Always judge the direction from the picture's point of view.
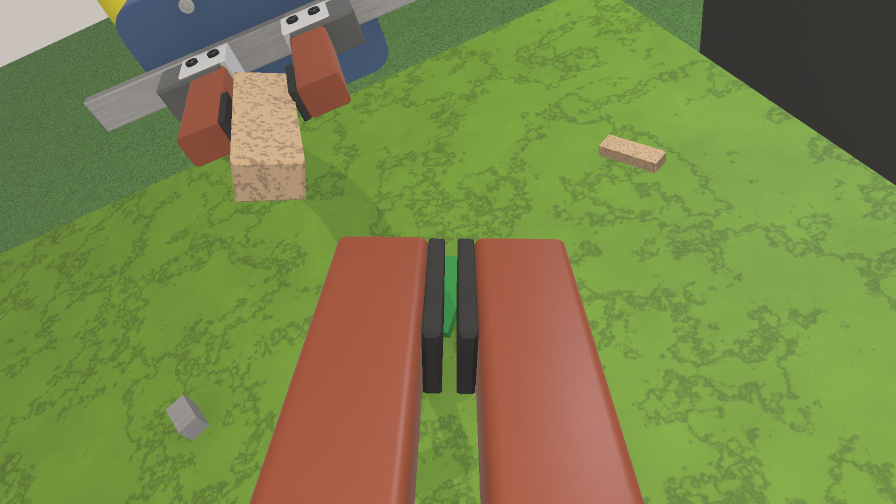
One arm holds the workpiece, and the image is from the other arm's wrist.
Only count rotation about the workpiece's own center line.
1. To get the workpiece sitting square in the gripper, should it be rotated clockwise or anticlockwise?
anticlockwise
